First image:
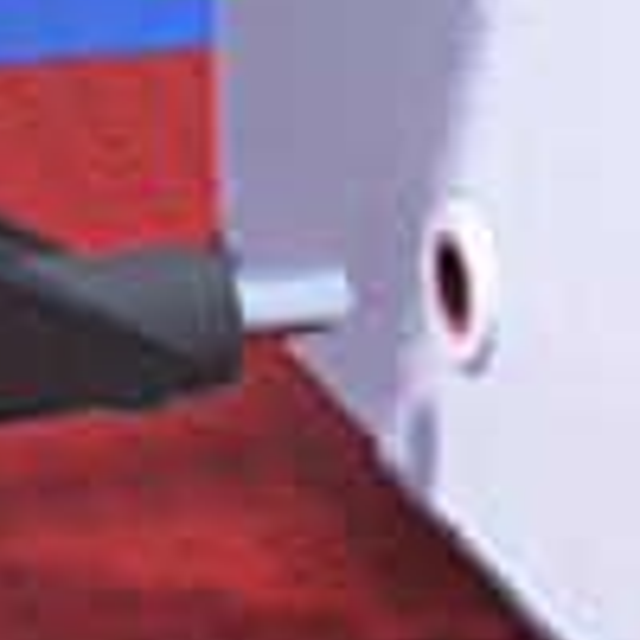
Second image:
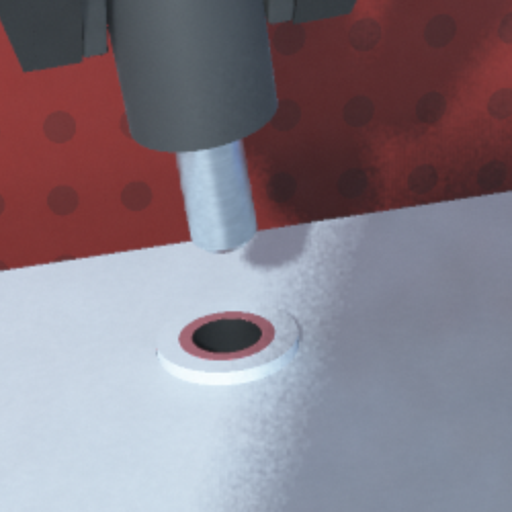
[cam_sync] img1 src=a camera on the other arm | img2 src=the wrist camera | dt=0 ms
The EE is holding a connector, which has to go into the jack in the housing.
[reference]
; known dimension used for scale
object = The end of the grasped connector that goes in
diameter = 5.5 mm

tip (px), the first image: (341, 292)
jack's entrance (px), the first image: (452, 283)
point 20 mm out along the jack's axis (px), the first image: (207, 320)
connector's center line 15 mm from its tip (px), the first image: (161, 319)
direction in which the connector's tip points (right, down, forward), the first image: [0.88, -0.15, 0.46]
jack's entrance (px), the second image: (226, 335)
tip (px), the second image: (225, 241)
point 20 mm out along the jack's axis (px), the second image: (208, 109)
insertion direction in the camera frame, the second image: [0.10, 0.76, 0.64]
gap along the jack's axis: 9.0 mm
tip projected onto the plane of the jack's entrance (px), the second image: (233, 337)
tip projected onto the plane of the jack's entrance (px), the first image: (450, 276)
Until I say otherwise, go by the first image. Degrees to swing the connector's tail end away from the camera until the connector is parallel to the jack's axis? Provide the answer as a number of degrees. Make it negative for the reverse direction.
6
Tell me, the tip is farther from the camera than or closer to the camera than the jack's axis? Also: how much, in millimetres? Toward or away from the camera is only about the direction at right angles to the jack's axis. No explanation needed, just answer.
farther, 0.2 mm
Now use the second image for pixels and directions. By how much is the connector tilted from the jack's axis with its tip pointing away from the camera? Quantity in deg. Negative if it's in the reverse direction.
3
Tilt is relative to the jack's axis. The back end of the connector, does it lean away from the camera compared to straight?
No
